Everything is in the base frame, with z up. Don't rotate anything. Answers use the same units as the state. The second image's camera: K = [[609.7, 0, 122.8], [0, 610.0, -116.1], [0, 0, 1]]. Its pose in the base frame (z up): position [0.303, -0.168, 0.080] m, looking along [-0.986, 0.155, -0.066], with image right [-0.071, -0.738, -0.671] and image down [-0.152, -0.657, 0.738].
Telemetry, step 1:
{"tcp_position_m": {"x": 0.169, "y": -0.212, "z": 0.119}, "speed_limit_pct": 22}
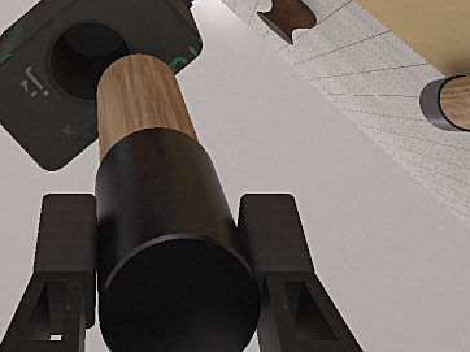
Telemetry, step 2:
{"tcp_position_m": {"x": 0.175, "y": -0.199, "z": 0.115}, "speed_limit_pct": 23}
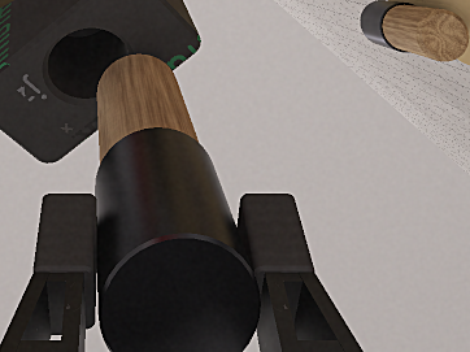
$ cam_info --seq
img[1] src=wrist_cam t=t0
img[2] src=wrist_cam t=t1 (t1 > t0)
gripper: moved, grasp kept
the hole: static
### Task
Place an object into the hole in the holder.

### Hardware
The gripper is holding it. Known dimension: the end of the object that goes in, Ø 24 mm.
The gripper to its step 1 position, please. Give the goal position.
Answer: {"x": 0.169, "y": -0.212, "z": 0.119}
